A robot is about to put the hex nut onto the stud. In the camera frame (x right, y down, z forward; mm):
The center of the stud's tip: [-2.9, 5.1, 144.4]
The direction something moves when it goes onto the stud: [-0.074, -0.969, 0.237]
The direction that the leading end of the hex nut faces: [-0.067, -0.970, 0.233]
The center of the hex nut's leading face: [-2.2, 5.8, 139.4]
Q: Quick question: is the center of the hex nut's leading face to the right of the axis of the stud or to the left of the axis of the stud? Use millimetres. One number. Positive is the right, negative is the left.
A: 1

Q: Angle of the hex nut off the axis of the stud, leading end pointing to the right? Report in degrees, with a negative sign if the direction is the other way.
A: 0

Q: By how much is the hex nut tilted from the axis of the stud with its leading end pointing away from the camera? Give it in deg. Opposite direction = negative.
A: 0

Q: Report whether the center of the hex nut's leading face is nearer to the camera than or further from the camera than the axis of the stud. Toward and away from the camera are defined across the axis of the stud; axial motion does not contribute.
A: Nearer
